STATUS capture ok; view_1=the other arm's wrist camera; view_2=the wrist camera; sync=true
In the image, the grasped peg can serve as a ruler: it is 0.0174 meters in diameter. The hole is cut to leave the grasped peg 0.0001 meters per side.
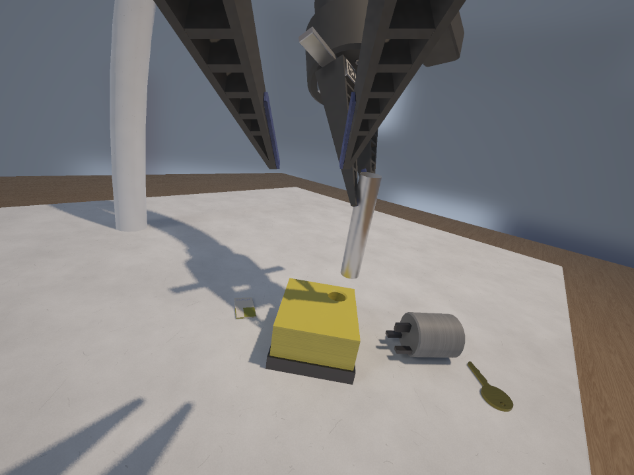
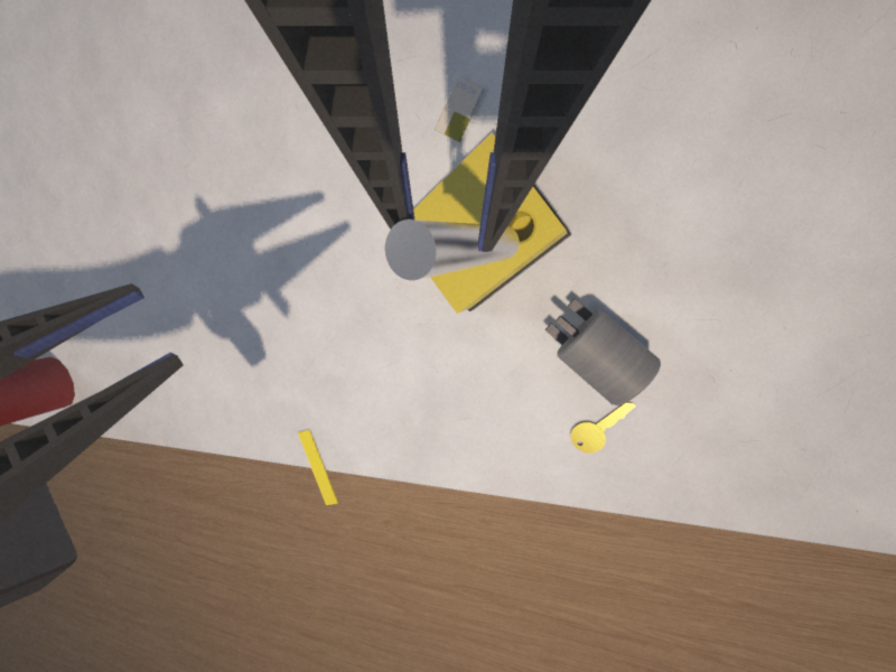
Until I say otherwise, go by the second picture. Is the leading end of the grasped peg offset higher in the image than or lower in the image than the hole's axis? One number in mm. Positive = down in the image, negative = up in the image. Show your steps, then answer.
Tip at (502, 243), hole at (518, 226)
Gap along the axis ≈ 30.5 mm
Pushed straight in, it lands at (512, 245)
Its miss has a component of 18.7 px down in the image
Scale that way ≈ 1.76 px/mm
Offset = 18.7 / 1.76 = 10.6 mm
Answer: +10.6

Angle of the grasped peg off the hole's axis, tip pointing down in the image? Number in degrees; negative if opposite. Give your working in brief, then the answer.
Tip at (502, 243)
50 mm back along its center line: (465, 246)
If it were straight, that would be at (477, 237)
The difference has a component of 8.5 px down in the image
At about 2.64 px/mm, that's 8.5 / 2.64 = 3.2 mm
Its tail end leans asin(3.2 / 50) = 4° that way, so its tip points up in the image
Answer: -4

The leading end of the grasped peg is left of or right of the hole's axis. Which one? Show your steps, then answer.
Tip at (502, 243), hole at (518, 226)
Gap along the axis ≈ 30.5 mm
Pushed straight in, it lands at (512, 245)
Its miss has a component of 5.4 px left
Scale that way ≈ 1.71 px/mm
Offset = 5.4 / 1.71 = 3.2 mm
Answer: left
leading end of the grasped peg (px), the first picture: (349, 273)
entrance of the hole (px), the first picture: (337, 295)
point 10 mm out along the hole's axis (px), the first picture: (339, 286)
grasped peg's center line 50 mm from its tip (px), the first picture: (360, 224)
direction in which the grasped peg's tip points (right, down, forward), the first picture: [-0.12, 0.89, 0.44]
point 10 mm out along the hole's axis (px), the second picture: (515, 224)
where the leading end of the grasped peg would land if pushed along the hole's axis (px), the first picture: (343, 301)
